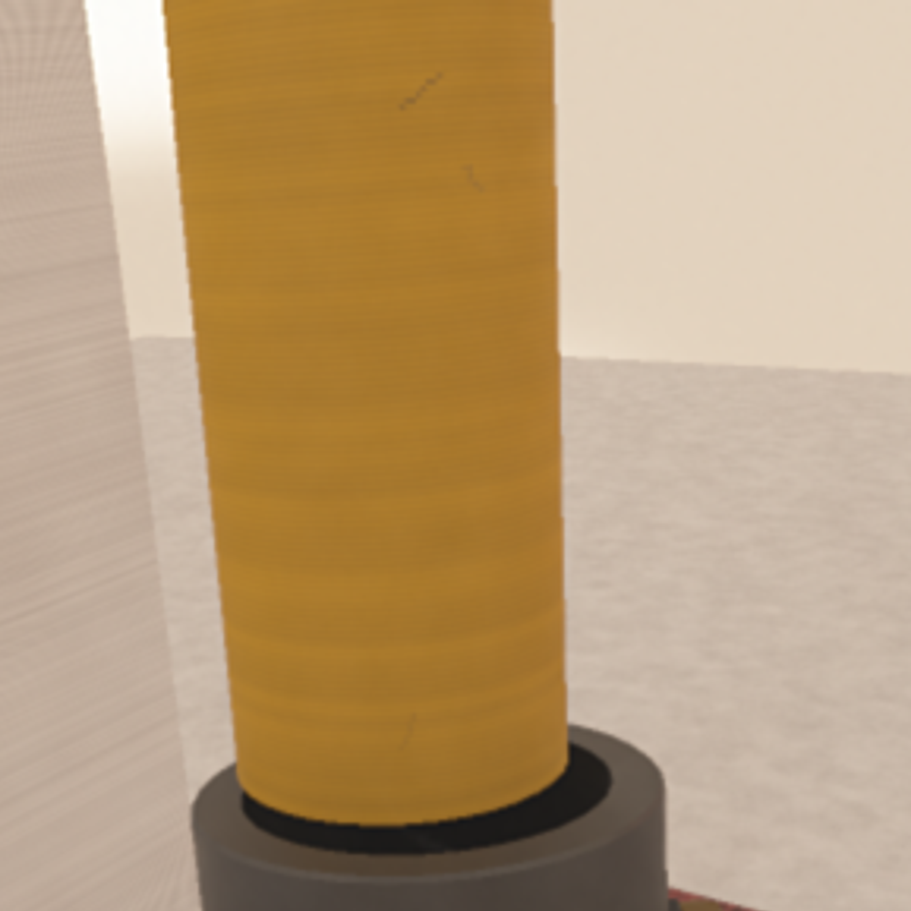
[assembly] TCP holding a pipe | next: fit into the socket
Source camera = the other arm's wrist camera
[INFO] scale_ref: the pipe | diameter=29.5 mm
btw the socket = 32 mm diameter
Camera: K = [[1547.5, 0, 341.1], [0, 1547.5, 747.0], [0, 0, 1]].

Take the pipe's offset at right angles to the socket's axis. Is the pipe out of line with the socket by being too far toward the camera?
No
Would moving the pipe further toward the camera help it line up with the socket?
Yes
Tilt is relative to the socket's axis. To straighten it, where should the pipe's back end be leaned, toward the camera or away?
It should be leaned away from the camera.
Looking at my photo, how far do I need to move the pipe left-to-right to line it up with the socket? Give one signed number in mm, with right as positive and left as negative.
+1.9 mm
